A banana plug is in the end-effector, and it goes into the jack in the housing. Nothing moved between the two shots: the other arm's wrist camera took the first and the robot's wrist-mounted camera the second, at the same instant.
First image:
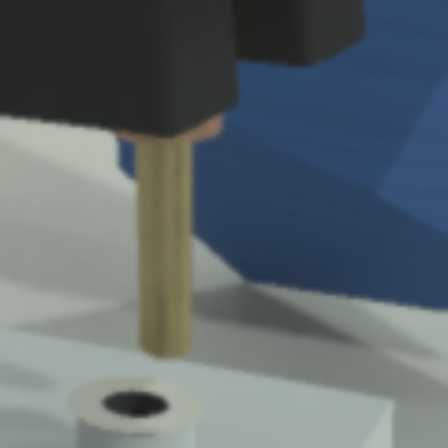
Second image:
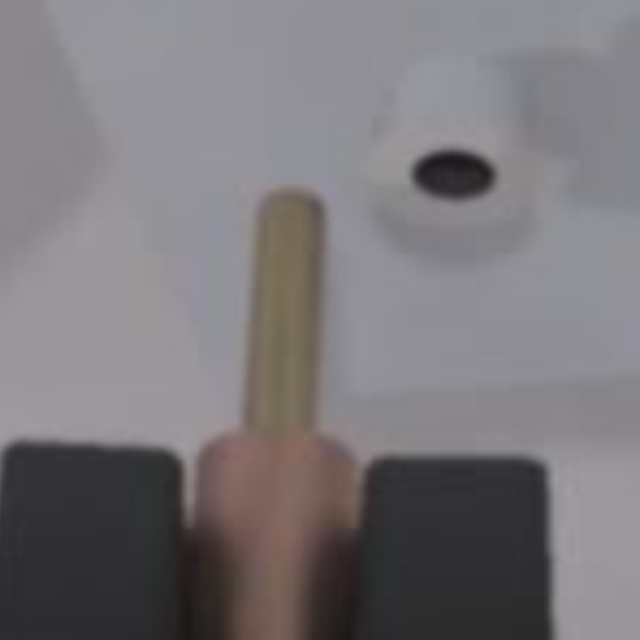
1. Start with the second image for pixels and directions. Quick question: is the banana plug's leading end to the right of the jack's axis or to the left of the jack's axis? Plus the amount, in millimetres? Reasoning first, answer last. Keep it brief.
Tip at (292, 202), jack at (453, 174)
Gap along the axis ≈ 0.2 mm
Pushed straight in, it lands at (292, 199)
Its miss has a component of 158.1 px left
Scale that way ≈ 17.91 px/mm
Offset = 158.1 / 17.91 = 8.8 mm
=> 8.8 mm left

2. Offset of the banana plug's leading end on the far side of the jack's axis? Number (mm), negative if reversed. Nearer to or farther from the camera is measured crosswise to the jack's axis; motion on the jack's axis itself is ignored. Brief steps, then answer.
The second image: tip at (292, 202), jack at (453, 174)
The first image: tip at (165, 352), jack at (135, 404)
Let g be the gap along the axis, d the offset away from the second image's camera, and s the offset to the right in the second image
s ≈ -8.8 mm
In the second image it looks 2.2 mm out along the axis: 0.78 g + 0.63 d + 0.03 s = 2.2
In the first image it looks 2.2 mm across the axis (right is positive): -0.82 d - 0.57 s = 2.2
Solving: g = 0.4 mm, d = 3.4 mm
=> 3.4

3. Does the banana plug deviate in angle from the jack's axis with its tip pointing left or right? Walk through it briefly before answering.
Tip at (292, 202)
20 mm back along its center line: (275, 501)
If it were straight, that would be at (252, 499)
The difference has a component of 23.2 px right
At about 19.69 px/mm, that's 23.2 / 19.69 = 1.2 mm
Its rear end leans asin(1.2 / 20) = 3° that way, so its tip points left
=> Left
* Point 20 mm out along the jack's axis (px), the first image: (141, 133)
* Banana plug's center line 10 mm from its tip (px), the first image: (164, 227)
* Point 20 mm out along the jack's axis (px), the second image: (431, 477)
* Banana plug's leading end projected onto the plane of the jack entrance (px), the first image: (165, 355)
